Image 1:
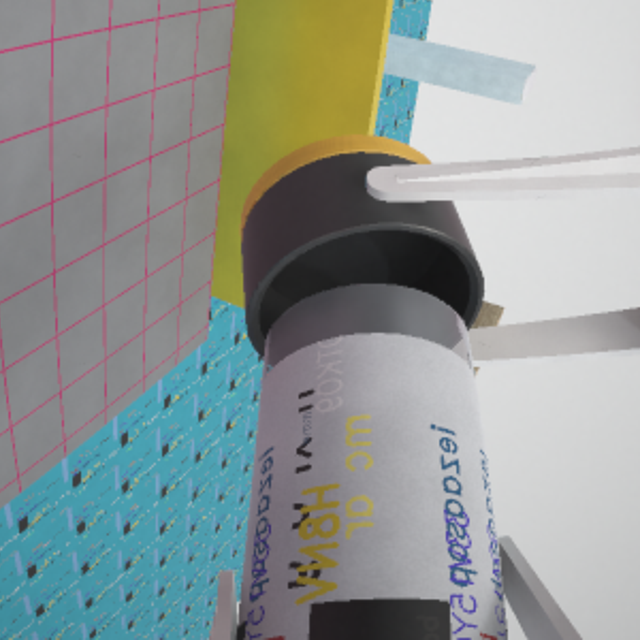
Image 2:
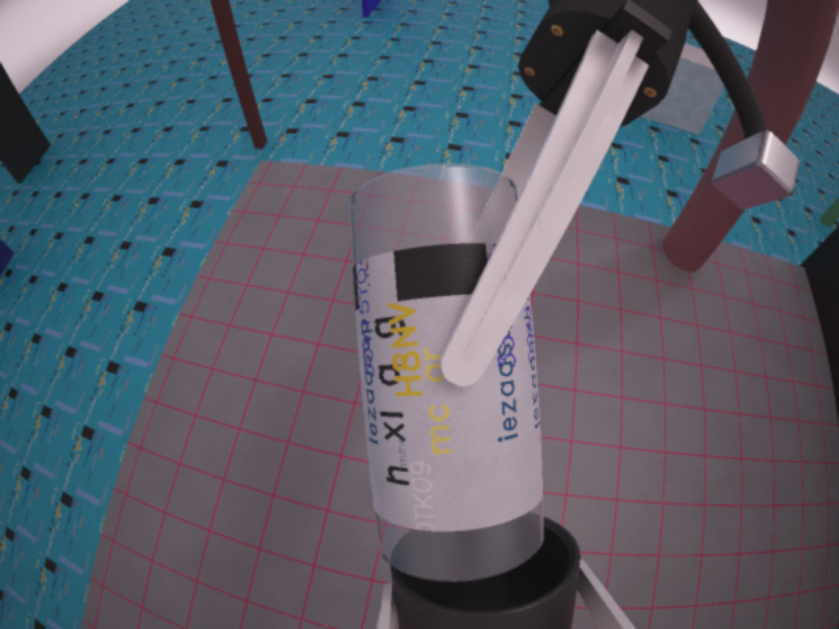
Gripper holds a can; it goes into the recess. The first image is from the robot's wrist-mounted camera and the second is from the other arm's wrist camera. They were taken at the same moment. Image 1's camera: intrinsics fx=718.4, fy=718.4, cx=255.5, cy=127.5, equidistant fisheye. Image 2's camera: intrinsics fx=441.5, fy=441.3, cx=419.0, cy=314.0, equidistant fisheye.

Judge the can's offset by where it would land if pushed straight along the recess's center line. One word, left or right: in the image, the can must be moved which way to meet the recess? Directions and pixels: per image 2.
right
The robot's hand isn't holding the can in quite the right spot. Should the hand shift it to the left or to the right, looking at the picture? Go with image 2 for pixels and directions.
It should shift it to the right.
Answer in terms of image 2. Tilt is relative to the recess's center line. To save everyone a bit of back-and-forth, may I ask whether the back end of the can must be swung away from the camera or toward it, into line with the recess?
Toward
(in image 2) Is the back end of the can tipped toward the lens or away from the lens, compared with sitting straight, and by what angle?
Away from the lens, 8°
